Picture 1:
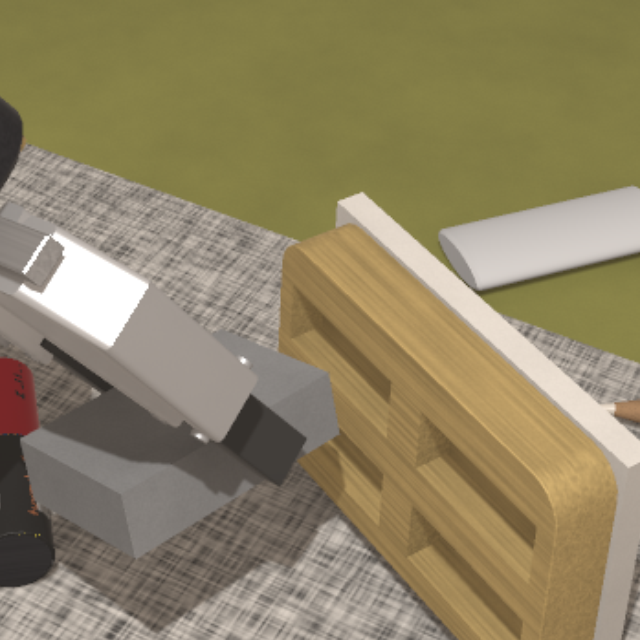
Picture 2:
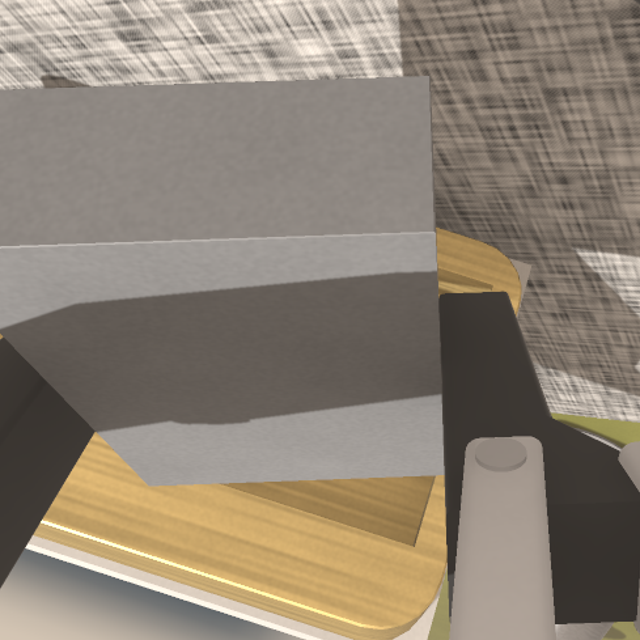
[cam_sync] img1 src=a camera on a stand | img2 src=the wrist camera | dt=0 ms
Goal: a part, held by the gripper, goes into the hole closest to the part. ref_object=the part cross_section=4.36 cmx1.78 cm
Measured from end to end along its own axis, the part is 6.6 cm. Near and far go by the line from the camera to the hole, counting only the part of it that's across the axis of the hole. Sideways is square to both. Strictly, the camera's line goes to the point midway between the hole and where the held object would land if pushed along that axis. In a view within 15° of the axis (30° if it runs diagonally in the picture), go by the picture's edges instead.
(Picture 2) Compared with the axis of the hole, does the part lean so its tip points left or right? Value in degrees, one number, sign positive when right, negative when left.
8

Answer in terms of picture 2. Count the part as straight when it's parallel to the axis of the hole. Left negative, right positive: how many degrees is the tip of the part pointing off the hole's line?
8°

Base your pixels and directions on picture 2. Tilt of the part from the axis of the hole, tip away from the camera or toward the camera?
toward

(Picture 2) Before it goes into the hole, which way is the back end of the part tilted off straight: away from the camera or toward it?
The back end is tilted 3° away from the camera.

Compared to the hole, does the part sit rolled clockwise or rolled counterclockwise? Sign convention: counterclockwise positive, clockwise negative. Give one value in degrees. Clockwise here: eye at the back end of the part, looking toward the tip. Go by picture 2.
18

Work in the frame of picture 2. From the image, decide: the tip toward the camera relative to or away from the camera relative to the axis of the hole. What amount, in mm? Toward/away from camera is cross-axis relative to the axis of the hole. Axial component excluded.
1.7 mm toward

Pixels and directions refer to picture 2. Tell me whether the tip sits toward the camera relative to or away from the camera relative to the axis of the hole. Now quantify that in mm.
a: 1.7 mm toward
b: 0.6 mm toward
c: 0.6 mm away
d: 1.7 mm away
a

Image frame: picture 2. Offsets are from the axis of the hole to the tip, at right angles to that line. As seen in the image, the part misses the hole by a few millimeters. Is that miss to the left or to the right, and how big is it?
To the left, 0.7 mm

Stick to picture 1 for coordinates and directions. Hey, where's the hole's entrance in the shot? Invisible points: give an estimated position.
(338, 359)

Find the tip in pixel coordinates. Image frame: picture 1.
(279, 379)

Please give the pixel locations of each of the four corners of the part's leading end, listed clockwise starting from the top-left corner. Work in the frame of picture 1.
(221, 328), (328, 372), (340, 433), (233, 386)

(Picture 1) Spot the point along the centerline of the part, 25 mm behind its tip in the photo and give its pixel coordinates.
(205, 422)

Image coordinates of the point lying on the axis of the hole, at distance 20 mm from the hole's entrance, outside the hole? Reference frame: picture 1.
(276, 386)

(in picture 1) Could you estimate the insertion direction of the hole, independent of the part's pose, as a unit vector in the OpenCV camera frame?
[0.83, -0.26, 0.50]

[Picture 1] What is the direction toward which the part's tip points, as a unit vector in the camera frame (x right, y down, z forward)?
[0.74, -0.31, 0.59]

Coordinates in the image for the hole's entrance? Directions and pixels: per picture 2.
(305, 450)

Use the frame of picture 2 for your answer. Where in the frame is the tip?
(300, 424)

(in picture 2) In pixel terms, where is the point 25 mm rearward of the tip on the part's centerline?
(270, 353)

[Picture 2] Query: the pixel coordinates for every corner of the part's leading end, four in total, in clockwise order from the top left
(163, 375), (441, 365), (445, 475), (149, 486)

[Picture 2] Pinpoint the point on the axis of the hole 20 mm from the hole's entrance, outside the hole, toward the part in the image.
(304, 411)

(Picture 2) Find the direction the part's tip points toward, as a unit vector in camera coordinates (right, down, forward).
[0.01, 0.50, 0.87]

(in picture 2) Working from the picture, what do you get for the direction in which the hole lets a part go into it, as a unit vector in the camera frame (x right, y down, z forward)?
[-0.13, 0.46, 0.88]

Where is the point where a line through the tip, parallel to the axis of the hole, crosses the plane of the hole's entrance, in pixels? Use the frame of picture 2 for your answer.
(301, 460)

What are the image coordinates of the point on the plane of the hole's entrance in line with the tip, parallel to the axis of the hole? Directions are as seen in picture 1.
(339, 354)
